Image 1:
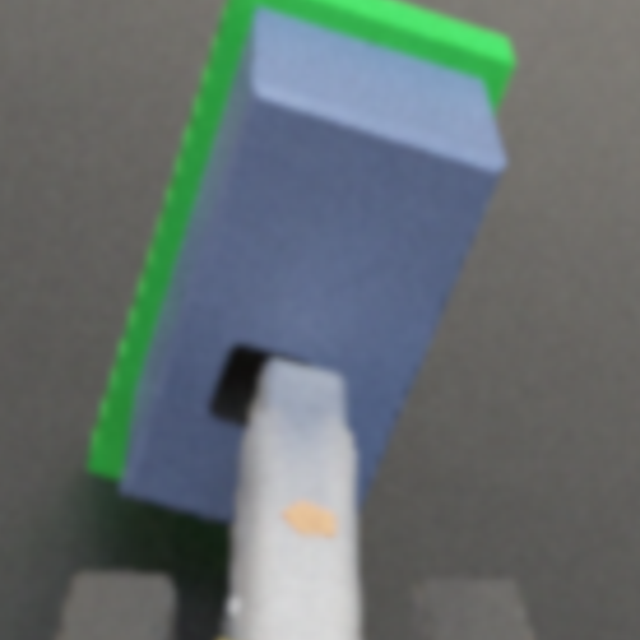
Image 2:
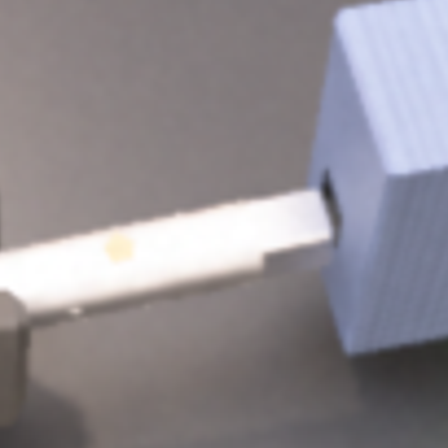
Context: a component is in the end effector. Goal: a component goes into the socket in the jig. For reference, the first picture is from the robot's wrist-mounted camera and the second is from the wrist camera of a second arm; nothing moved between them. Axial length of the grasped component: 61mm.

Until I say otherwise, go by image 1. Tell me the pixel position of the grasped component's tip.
x=297, y=399

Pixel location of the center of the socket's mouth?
x=261, y=391

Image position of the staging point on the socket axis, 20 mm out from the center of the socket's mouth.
x=258, y=502

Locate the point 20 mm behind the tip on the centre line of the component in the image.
x=295, y=520

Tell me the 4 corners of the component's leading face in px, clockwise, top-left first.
x=268, y=355, x=347, y=375, x=324, y=441, x=247, y=423

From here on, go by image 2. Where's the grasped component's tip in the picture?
x=324, y=227

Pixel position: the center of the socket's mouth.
x=330, y=208

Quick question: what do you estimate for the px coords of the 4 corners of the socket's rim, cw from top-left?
x=325, y=162, x=343, y=218, x=336, y=253, x=318, y=198

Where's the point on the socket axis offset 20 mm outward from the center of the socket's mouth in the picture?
x=180, y=236

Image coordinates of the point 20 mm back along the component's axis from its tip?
x=171, y=259

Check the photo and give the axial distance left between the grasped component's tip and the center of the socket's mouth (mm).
1.9 mm

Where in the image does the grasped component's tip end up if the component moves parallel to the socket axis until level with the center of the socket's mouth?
x=338, y=224

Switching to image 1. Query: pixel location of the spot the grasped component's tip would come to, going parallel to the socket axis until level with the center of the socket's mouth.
x=297, y=390

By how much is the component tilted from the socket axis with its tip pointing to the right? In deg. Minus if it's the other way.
1

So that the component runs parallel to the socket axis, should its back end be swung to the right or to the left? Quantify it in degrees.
Right, 1 degree

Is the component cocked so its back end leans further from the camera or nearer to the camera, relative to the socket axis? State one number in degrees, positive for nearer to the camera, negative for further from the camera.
-2

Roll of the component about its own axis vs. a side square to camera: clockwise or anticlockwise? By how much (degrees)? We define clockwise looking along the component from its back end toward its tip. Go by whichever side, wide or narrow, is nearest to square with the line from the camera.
Clockwise, 15 degrees
